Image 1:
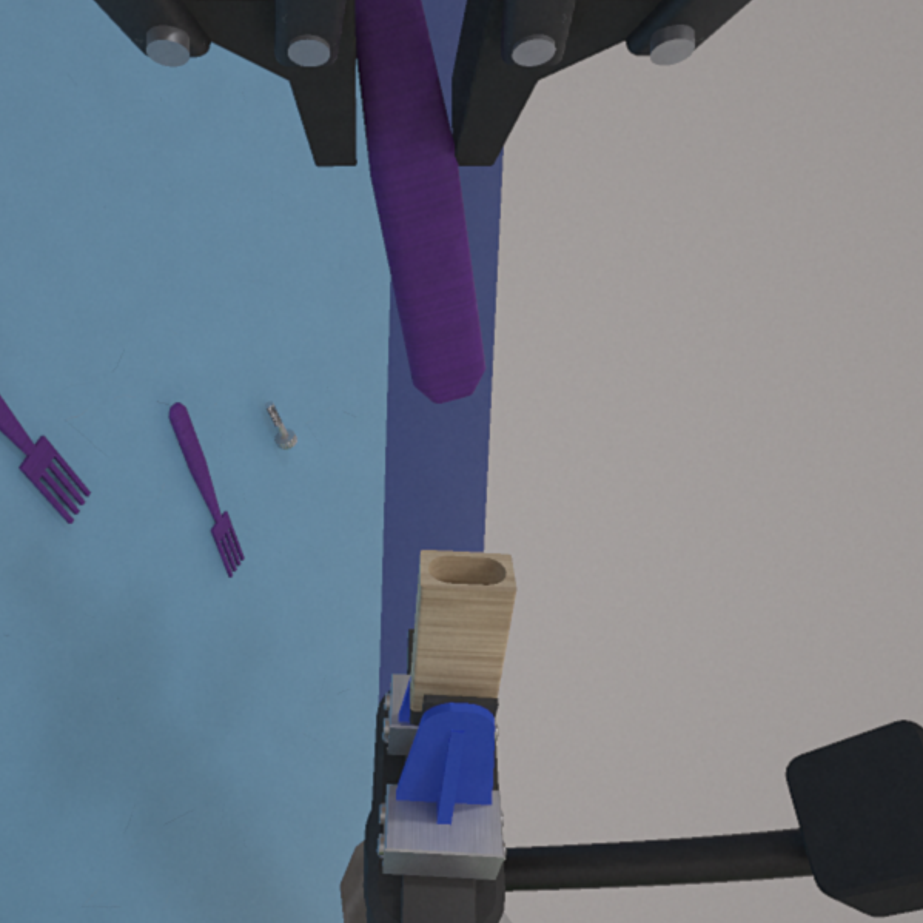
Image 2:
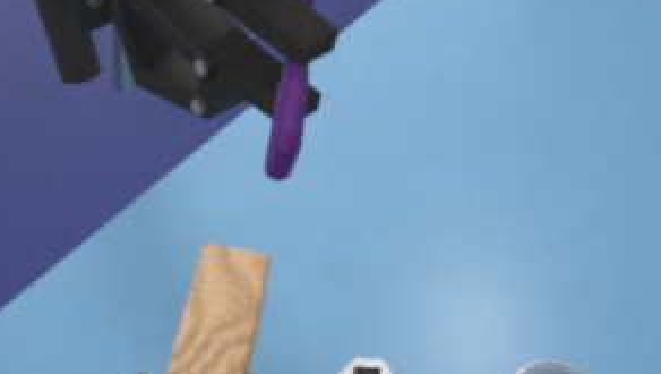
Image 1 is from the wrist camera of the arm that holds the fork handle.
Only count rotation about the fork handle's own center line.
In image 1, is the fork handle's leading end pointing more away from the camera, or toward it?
away

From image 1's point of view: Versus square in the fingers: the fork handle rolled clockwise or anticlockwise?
anticlockwise

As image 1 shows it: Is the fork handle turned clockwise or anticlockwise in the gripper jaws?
anticlockwise
